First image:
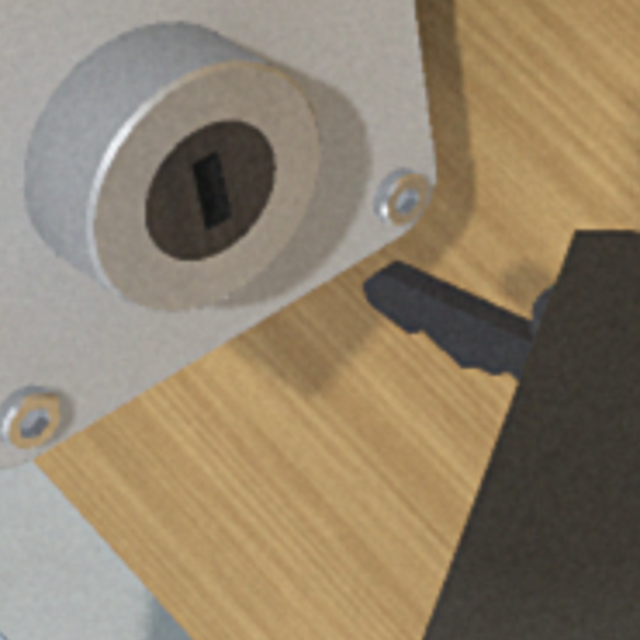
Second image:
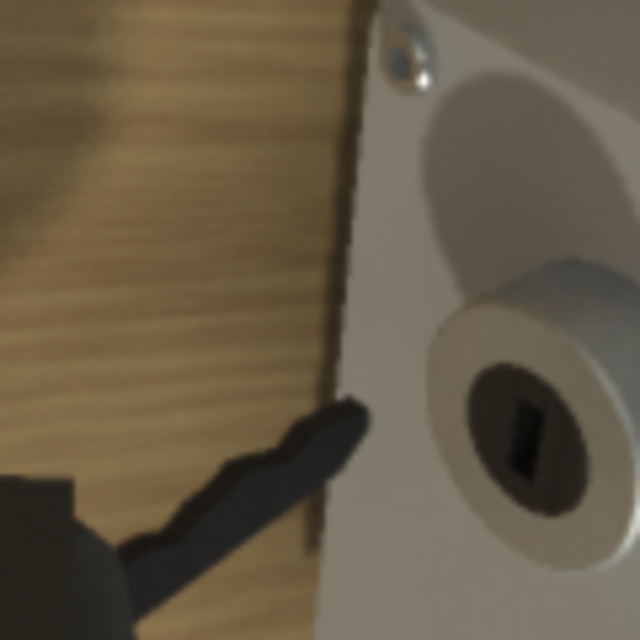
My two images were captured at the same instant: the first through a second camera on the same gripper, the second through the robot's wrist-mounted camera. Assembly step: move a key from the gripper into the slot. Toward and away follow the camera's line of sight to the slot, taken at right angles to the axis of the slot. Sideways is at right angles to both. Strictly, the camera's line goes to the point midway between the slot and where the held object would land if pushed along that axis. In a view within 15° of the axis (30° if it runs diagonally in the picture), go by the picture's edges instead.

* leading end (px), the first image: (374, 287)

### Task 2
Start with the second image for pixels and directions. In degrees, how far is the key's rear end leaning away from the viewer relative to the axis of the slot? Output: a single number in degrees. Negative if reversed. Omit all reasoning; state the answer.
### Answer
8

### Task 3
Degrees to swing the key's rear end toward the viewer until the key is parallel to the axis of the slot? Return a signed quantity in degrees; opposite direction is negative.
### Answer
8
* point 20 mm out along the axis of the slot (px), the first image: (375, 298)
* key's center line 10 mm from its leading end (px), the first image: (452, 324)
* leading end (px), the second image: (360, 410)

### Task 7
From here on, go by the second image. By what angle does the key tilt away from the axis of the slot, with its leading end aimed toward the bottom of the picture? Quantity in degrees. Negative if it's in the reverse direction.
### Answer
-8

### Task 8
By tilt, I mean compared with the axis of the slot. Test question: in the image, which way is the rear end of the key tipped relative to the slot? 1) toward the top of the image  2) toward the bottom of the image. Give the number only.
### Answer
2
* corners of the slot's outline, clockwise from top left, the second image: (520, 395), (545, 412), (533, 484), (508, 467)
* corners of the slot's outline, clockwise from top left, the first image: (191, 163), (217, 149), (231, 217), (206, 231)
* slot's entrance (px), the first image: (211, 190)
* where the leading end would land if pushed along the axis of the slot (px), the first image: (273, 220)
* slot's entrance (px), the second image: (526, 440)
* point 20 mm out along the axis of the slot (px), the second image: (326, 551)

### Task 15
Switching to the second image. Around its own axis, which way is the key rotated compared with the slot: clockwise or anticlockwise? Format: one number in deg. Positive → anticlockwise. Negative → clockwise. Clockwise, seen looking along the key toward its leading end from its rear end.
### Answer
1

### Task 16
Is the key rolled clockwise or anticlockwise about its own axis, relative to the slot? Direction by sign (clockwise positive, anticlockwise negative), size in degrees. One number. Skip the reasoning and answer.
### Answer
-1
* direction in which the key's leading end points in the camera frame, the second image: [0.75, -0.53, 0.39]

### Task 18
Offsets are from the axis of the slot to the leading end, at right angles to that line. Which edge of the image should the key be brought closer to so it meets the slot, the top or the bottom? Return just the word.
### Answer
bottom
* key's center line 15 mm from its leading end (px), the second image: (201, 527)
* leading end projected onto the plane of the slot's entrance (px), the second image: (488, 344)
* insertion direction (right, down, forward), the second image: [0.77, -0.38, 0.50]

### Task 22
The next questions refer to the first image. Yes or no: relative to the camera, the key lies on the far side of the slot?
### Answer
Yes

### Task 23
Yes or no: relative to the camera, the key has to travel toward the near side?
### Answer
Yes
